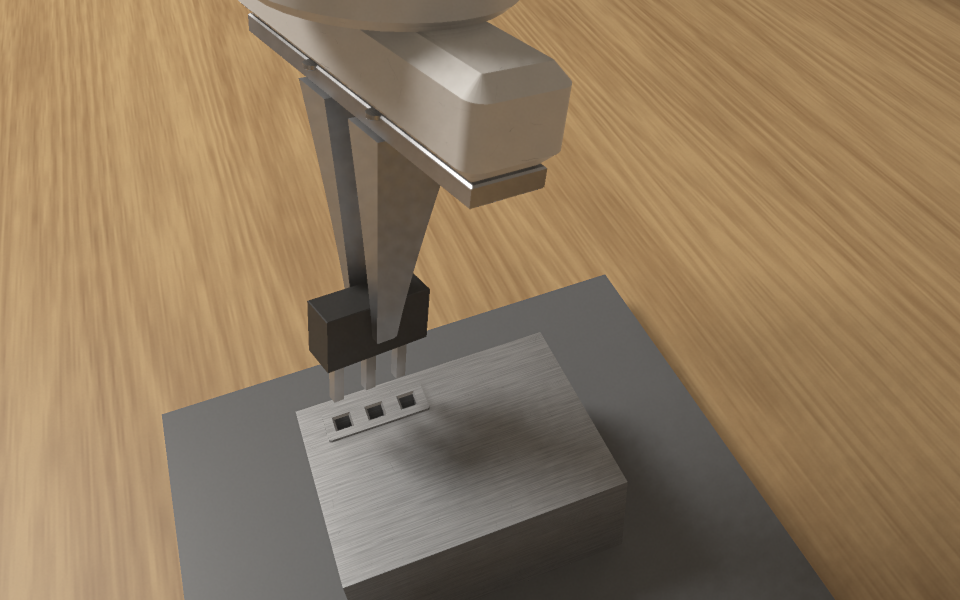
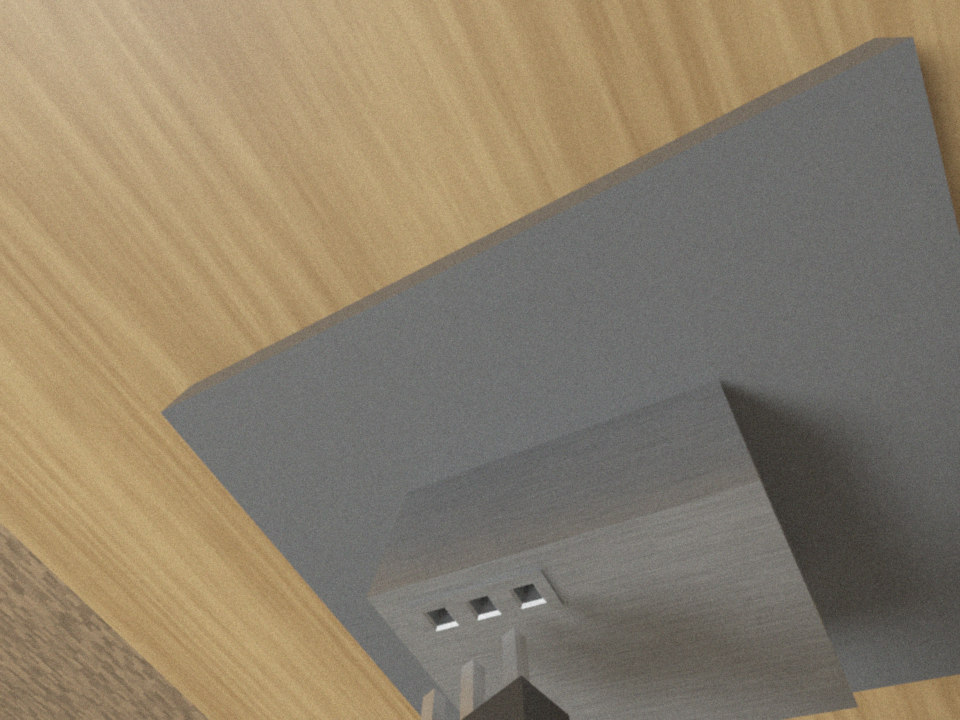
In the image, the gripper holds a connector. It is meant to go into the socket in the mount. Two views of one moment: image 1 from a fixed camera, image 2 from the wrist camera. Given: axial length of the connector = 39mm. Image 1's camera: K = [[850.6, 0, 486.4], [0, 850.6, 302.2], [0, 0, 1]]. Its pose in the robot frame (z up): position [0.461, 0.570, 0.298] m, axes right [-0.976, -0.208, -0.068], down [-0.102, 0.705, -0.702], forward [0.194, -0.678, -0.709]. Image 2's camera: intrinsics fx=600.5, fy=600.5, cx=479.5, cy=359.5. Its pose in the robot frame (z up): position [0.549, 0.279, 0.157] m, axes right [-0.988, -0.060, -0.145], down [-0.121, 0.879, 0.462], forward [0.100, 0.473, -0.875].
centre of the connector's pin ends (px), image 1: [368, 385]
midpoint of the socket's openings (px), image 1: [375, 410]
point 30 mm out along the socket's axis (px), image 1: [360, 355]
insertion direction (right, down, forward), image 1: [0.07, 0.70, 0.71]
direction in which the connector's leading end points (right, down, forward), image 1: [-0.10, 0.79, 0.60]
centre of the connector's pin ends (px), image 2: [473, 667]
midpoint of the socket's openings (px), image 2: [482, 608]
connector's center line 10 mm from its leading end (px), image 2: [472, 707]
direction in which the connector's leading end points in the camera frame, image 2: [0.00, -0.31, 0.95]
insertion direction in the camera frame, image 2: [0.14, -0.46, 0.88]
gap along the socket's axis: 15.1 mm
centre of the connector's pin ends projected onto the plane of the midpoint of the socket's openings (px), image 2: [483, 610]
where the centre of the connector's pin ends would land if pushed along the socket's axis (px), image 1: [375, 412]
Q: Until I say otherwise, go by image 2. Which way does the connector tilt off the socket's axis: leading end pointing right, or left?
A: left
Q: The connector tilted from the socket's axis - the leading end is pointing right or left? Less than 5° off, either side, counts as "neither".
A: left
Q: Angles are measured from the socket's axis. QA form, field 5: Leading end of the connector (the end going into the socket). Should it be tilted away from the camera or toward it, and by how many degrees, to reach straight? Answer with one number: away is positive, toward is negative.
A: -11°
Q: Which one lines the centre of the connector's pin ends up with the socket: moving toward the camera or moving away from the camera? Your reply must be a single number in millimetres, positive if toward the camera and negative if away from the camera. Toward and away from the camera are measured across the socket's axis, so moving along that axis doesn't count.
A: 0.7
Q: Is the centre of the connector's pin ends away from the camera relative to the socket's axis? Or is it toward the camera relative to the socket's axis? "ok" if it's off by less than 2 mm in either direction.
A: ok
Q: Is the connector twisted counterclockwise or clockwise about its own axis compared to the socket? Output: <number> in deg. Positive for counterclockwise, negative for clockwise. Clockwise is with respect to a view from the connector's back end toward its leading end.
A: 16
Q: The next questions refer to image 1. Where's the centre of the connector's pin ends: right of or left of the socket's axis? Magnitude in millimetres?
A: left, 0.2 mm
